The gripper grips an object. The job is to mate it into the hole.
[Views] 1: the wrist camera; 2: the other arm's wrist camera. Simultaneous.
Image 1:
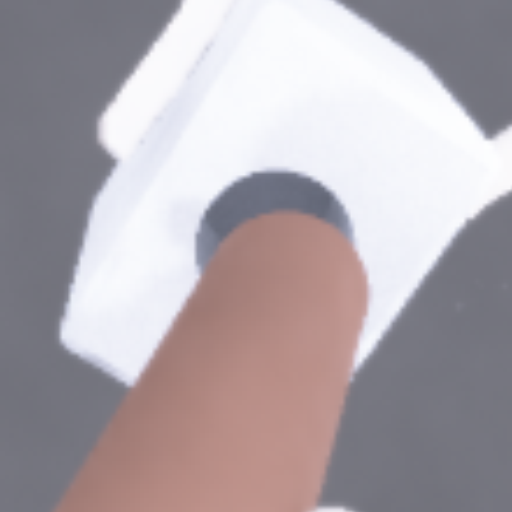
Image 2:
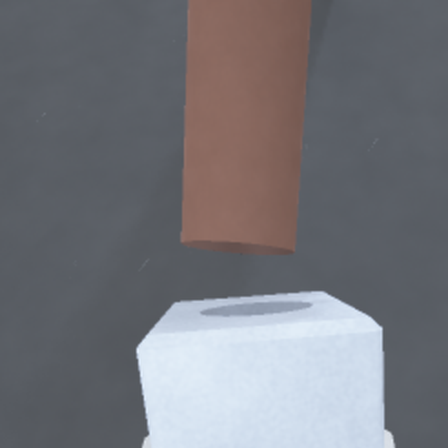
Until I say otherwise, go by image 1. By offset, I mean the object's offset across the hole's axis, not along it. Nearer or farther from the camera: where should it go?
nearer
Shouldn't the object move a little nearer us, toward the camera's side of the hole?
Yes
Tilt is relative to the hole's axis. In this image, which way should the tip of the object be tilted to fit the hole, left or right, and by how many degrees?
Left, 10 degrees
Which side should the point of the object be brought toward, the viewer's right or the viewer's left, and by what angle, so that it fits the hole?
The viewer's left, 10°
